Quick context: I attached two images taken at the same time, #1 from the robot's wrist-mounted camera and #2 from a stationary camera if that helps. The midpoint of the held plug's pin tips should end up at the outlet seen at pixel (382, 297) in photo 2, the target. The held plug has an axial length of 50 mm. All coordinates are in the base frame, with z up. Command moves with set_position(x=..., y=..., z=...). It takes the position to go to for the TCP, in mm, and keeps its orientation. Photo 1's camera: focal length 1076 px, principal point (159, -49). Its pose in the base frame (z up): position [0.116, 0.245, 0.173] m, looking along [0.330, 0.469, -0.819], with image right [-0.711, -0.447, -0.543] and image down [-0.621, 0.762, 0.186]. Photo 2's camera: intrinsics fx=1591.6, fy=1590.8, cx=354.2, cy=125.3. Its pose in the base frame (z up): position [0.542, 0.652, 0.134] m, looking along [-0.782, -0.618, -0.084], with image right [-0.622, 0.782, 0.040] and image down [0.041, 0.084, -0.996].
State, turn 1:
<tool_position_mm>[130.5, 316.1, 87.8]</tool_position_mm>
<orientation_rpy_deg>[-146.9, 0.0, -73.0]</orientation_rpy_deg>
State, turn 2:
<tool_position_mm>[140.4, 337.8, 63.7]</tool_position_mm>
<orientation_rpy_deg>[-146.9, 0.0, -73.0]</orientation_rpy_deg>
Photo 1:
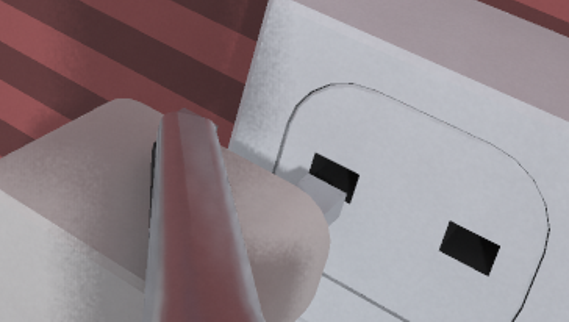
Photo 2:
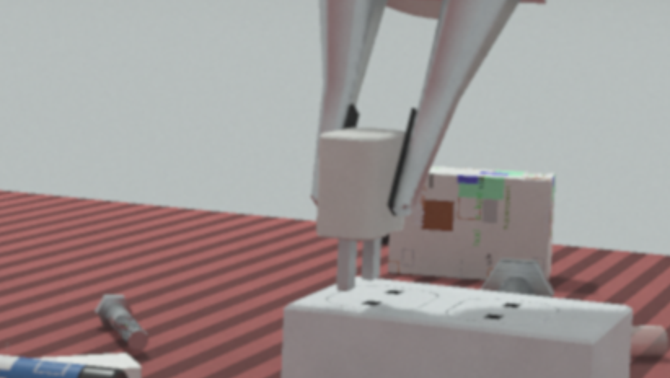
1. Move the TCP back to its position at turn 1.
set_position(x=130.5, y=316.1, z=87.8)
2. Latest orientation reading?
[-146.9, 0.0, -73.0]
